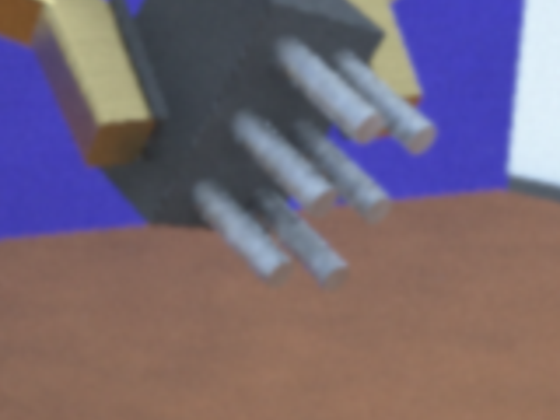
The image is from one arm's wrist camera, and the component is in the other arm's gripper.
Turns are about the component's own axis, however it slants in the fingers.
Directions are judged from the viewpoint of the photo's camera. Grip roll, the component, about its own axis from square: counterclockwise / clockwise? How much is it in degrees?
Clockwise, 22°
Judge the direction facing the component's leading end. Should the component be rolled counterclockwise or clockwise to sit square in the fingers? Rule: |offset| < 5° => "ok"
Counterclockwise
